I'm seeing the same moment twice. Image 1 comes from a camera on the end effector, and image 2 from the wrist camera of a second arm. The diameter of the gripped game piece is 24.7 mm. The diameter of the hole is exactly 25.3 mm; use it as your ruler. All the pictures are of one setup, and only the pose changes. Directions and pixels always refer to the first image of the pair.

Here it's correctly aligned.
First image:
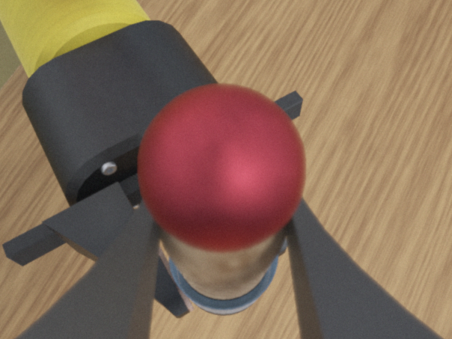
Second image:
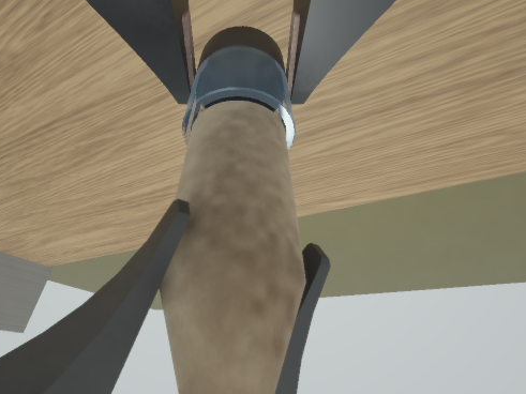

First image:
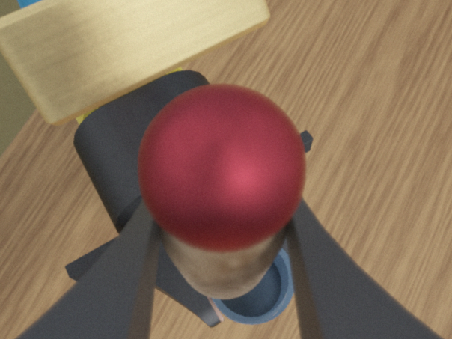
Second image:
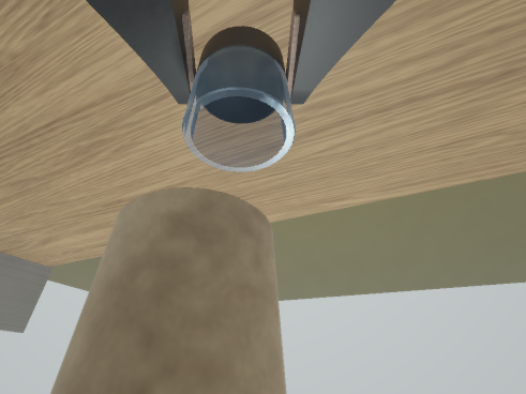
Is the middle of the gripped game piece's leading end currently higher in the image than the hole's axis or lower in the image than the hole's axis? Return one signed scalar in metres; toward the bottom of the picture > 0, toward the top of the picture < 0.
-0.0036
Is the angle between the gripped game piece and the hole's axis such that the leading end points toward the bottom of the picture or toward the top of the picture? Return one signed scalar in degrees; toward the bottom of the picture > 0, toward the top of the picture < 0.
+1.2
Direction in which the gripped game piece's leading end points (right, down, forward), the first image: [-0.01, 0.36, 0.93]

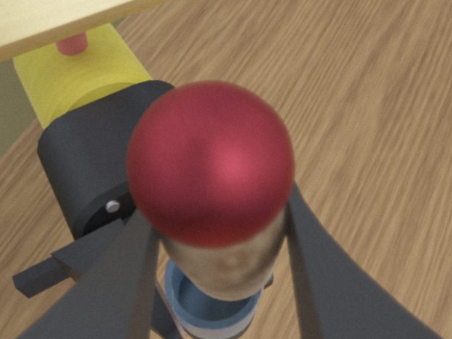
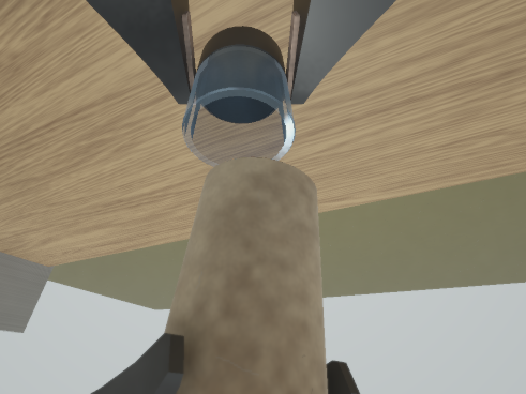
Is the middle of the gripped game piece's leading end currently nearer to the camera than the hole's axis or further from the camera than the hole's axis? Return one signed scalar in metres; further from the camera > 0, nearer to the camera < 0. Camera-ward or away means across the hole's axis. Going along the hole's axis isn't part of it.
+0.0018
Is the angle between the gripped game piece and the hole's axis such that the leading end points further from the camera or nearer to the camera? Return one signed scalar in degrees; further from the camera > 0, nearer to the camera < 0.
+7.4
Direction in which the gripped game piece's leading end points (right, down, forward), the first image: [0.05, 0.37, 0.93]

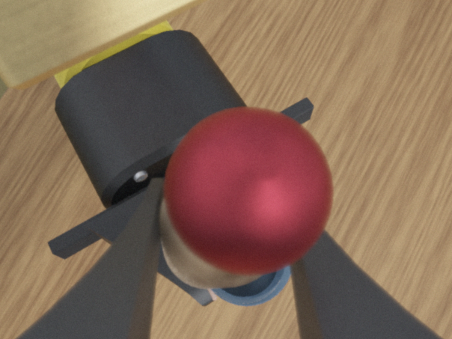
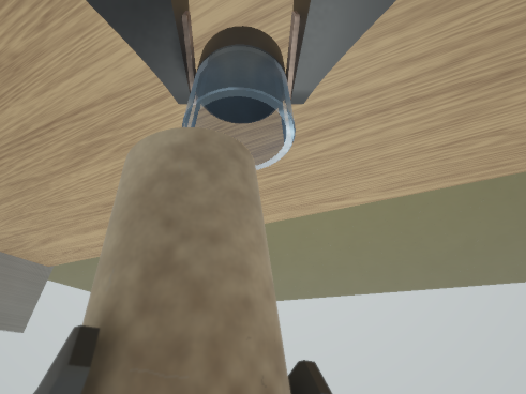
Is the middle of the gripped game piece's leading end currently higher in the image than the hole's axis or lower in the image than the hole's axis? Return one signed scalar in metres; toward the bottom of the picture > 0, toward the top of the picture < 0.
-0.0026
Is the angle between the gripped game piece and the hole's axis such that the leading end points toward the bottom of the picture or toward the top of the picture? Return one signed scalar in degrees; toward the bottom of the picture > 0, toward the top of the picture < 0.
+0.6
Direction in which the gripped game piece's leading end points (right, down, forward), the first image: [-0.13, 0.27, 0.95]

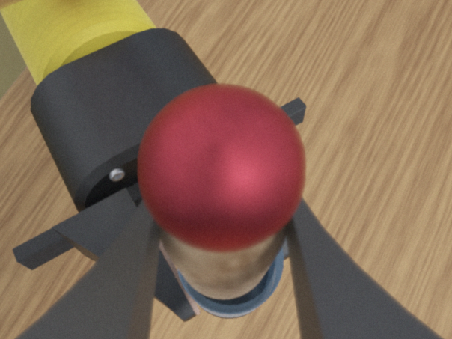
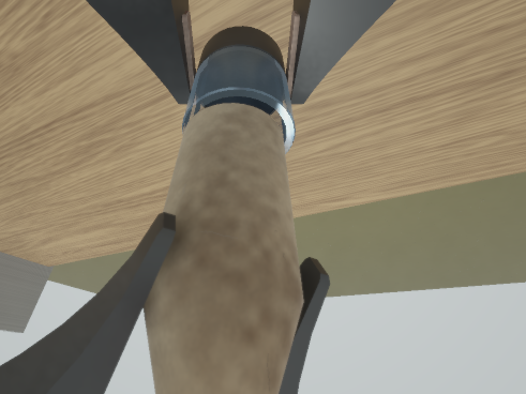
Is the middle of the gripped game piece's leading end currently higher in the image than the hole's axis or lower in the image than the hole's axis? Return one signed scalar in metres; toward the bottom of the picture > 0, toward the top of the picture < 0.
-0.0009
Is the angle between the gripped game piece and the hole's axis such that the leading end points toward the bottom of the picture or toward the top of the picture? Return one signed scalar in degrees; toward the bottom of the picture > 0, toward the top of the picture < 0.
0.0
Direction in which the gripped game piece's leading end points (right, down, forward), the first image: [-0.01, 0.36, 0.93]
